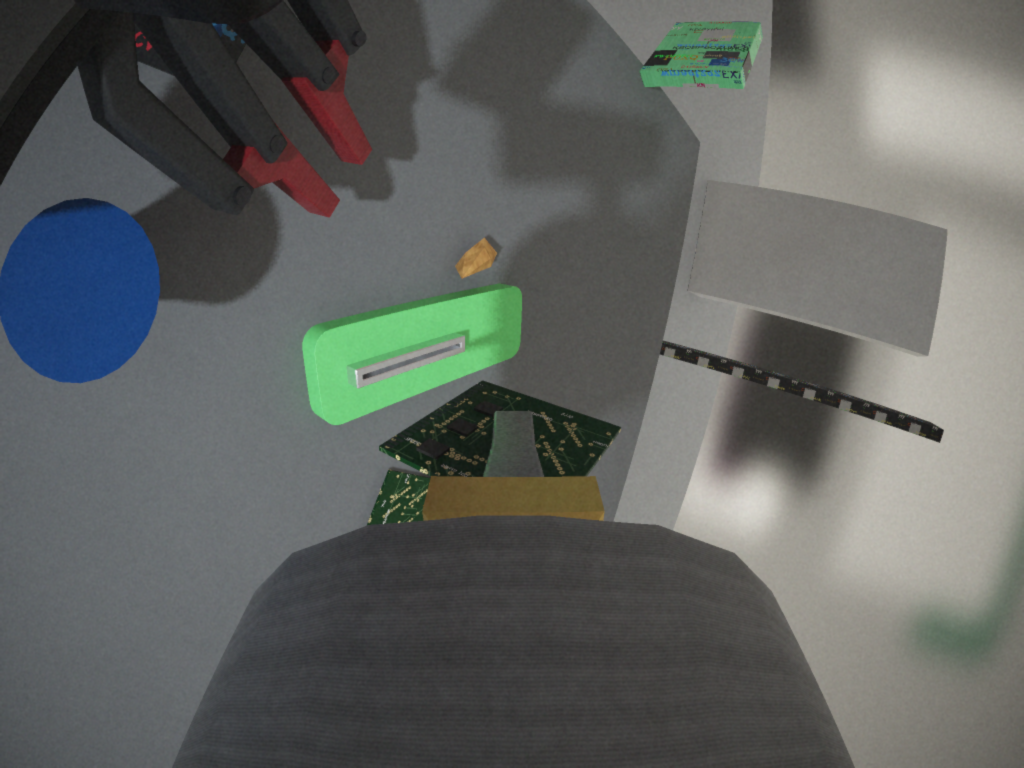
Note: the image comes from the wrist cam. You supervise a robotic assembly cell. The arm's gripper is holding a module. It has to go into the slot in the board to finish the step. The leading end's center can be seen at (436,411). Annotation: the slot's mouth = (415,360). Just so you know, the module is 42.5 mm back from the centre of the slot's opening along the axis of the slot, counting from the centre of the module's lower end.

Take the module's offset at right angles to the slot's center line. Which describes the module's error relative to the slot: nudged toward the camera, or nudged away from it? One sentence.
It's nudged toward the camera.
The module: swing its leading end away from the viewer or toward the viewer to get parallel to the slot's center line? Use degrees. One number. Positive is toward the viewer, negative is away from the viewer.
-10
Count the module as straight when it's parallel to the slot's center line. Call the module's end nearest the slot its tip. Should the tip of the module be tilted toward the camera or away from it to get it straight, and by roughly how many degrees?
Away from the camera, 10°
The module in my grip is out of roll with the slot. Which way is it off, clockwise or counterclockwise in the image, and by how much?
Counterclockwise, by 2°.
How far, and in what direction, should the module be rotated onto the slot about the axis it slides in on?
2 degrees clockwise
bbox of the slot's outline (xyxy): [363, 343, 460, 379]
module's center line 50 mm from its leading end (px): (579,466)
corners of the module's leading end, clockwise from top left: (379,444), (480,380), (480,384), (380,449)
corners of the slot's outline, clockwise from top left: (363,375), (460,343), (460,347), (364,379)
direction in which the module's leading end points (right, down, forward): [-0.86, -0.28, 0.43]
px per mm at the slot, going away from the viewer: 1.8
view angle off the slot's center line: 43°
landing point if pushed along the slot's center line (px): (362,375)
